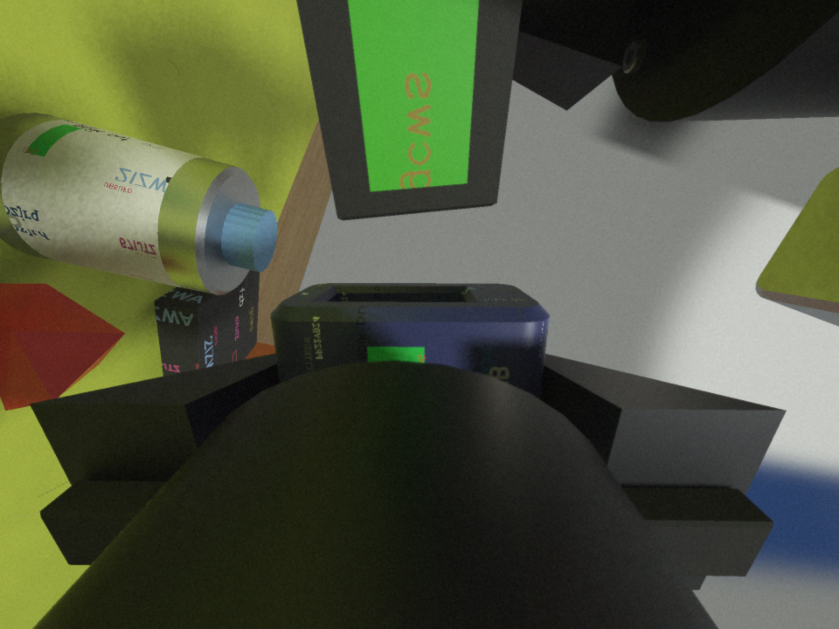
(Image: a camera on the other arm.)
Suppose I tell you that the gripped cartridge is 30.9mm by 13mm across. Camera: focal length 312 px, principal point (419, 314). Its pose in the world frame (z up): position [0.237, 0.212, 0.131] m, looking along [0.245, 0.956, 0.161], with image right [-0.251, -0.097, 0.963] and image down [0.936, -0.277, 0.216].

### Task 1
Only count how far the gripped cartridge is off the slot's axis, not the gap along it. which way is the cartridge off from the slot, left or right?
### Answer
right
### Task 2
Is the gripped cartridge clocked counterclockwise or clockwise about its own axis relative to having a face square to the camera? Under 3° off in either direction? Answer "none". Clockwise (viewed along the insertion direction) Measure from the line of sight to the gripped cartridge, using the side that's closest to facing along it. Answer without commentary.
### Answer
counterclockwise
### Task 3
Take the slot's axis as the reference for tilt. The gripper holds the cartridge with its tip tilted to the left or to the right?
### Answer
The tip is tilted to the right.
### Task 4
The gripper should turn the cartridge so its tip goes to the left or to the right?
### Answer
So the tip goes to the left.
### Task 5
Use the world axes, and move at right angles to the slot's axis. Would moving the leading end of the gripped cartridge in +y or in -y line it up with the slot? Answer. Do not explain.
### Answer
+y
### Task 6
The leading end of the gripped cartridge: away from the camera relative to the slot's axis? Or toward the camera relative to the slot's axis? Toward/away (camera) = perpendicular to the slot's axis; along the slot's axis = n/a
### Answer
toward
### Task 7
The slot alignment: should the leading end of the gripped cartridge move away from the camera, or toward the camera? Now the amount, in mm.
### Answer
away, 4.2 mm
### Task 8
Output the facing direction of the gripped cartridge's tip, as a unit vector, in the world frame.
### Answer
[0.89, 0.36, 0.29]
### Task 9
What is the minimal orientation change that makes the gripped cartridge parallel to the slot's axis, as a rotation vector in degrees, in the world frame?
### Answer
[5, 4, -20]
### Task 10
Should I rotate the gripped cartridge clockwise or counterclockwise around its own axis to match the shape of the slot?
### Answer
clockwise
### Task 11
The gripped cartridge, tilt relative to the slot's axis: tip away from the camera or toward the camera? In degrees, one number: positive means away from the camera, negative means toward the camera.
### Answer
21
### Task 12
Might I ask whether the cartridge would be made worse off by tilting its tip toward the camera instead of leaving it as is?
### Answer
No
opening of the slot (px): (397, 293)
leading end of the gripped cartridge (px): (413, 203)
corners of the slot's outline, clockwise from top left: (319, 300), (337, 287), (461, 287), (469, 300)
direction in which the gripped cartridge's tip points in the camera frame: [0.02, 0.79, 0.61]
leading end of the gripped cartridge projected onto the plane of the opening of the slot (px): (414, 296)
